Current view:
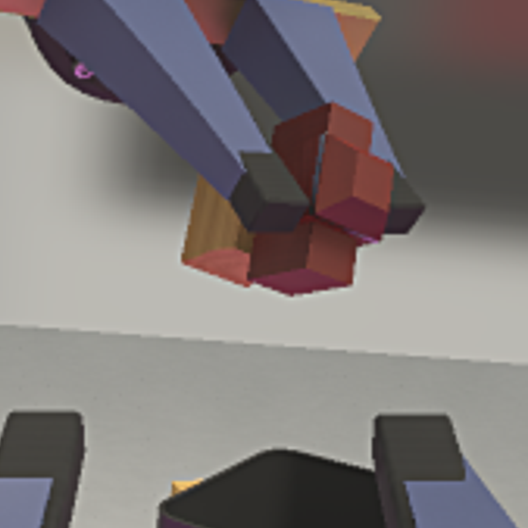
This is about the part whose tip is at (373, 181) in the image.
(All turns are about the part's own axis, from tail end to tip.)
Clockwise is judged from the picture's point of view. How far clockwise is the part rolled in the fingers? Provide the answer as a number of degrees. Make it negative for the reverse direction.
+19
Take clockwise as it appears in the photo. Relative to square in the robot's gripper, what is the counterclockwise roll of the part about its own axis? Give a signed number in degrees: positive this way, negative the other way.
-19
